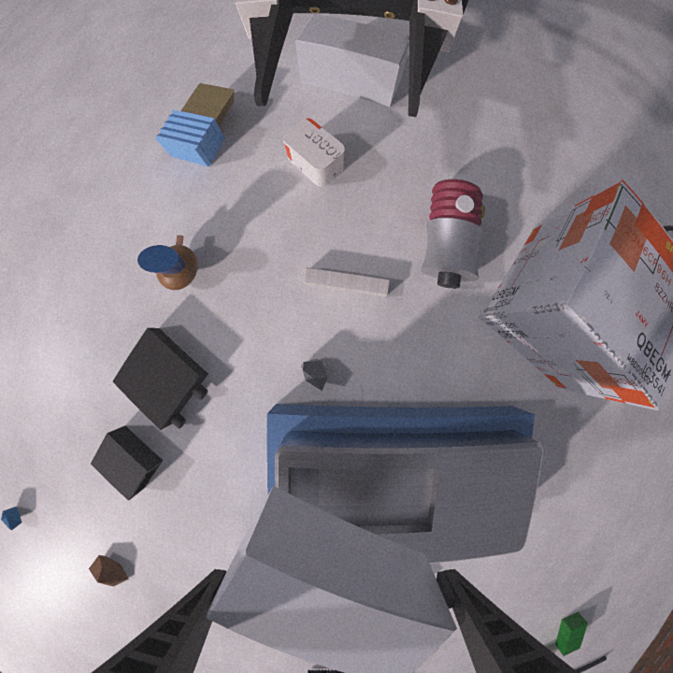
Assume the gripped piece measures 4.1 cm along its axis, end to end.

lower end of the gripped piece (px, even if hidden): (333,553)
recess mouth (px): (363,503)
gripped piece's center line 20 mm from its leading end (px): (332,587)
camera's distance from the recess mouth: 15.8 cm
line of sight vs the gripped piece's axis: 33.5 degrees
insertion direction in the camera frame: [0.00, 0.00, 1.00]
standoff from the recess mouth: 30.0 mm
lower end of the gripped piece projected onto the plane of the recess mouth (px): (333,514)
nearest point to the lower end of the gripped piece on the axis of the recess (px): (369,539)
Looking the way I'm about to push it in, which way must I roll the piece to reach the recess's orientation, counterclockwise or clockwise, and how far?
Counterclockwise, 27.0°.
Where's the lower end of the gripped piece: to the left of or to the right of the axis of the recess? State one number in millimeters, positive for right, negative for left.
-12.9
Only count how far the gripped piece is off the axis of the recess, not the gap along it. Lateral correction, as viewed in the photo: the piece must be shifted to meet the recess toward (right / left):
Right
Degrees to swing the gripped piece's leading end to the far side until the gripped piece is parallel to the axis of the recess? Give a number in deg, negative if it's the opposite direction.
-0.5
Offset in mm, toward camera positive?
-4.6 mm
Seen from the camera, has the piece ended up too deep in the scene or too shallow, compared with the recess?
Too deep
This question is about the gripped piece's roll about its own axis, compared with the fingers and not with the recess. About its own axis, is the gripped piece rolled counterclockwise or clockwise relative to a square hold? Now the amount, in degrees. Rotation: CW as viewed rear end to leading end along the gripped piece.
28.7 degrees clockwise
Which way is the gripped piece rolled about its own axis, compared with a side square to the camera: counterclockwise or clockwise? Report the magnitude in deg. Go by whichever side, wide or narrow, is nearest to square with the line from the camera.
28.0 degrees clockwise
